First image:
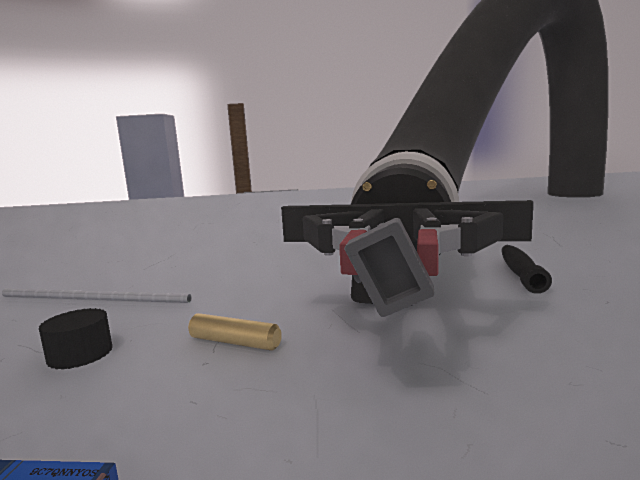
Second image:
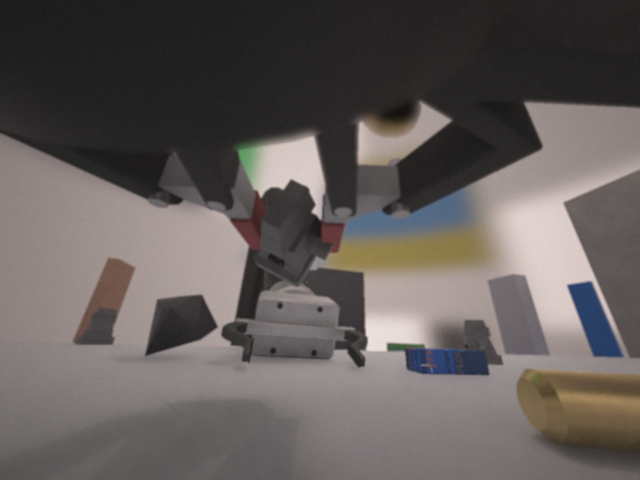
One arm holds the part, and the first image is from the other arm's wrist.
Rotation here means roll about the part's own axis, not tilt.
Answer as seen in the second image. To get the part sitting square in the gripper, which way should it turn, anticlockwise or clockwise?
Anticlockwise
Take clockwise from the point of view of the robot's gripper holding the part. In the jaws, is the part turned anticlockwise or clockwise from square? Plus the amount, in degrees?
Clockwise, 26°
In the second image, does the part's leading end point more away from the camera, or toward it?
Away
